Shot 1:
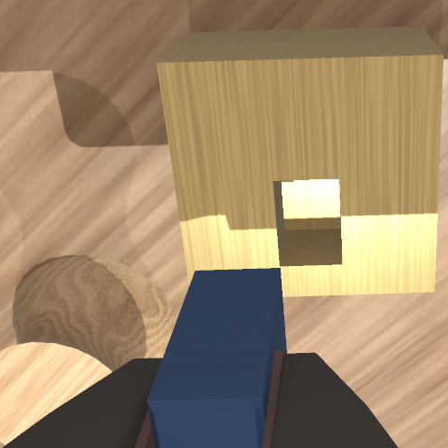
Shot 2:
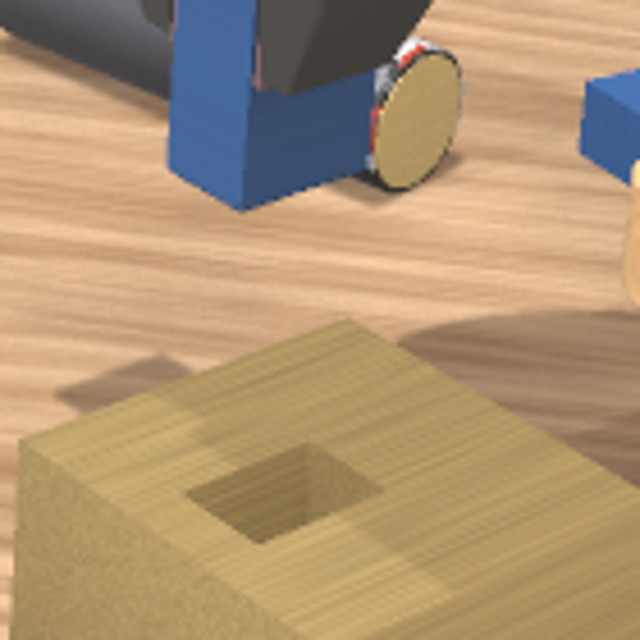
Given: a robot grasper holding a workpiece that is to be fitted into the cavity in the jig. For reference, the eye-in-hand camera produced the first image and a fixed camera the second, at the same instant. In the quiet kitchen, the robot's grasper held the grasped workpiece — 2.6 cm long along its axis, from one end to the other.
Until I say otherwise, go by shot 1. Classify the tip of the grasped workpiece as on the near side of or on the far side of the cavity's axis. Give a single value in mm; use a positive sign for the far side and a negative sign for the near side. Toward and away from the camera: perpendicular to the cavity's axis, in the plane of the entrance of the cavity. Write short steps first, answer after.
Shot 1: tip at (244, 319), cavity at (308, 224)
Shot 2: tip at (266, 175), cavity at (284, 491)
Let g be the gap along the axis, d the offset away from shot 1's camera, and s the offset to the right in shot 1
s ≈ -8.0 mm
In shot 1 it looks 13.6 mm out along the axis: 0.45 g + 0.89 d + 0.07 s = 13.6
In shot 2 it looks 30.6 mm out along the axis: 0.86 g - 0.29 d - 0.43 s = 30.6
Solving: g = 31.6 mm, d = 0.0 mm
Answer: 0.0
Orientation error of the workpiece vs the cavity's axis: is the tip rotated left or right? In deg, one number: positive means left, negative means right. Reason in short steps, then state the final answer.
Tip at (244, 319)
20 mm back along its center line: (222, 425)
If it were straight, that would be at (222, 425)
The difference has a component of 0.0 px left
At about 9.24 px/mm, that's 0.0 / 9.24 = 0.0 mm
Its back end leans asin(0.0 / 20) = 0° that way
Answer: 0
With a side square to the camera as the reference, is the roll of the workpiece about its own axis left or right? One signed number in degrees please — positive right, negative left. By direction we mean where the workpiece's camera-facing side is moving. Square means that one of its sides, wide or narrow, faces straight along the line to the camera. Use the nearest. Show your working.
Across its tip, its midline runs from (209, 320) to (279, 318)
Square to the camera, that would run from (209, 312) to (278, 325)
So it's rolled about 15° left
Answer: -15
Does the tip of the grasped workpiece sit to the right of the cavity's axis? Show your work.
Tip at (244, 319), cavity at (308, 224)
Gap along the axis ≈ 31.8 mm
Pushed straight in, it lands at (265, 217)
Its miss has a component of 43.8 px left
Scale that way ≈ 5.51 px/mm
Offset = 43.8 / 5.51 = 7.9 mm
Answer: No
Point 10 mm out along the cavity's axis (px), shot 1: (306, 250)
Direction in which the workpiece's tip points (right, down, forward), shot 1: [-0.02, -0.42, 0.91]
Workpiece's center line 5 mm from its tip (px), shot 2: (270, 129)
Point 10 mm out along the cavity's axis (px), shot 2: (291, 404)
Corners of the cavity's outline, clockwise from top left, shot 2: (179, 492), (309, 441), (388, 490), (258, 545)
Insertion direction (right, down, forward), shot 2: [-0.07, 0.92, 0.38]
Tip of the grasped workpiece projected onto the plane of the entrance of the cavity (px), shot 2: (245, 454)
